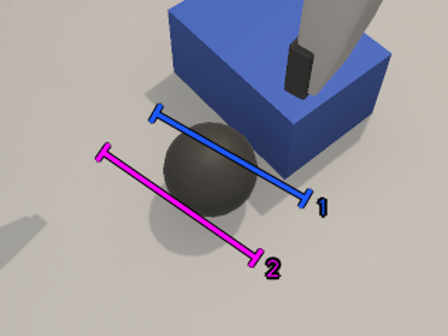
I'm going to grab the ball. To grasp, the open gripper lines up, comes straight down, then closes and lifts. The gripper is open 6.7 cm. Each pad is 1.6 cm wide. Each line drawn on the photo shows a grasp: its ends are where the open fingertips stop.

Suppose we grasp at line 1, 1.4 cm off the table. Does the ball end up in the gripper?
Yes
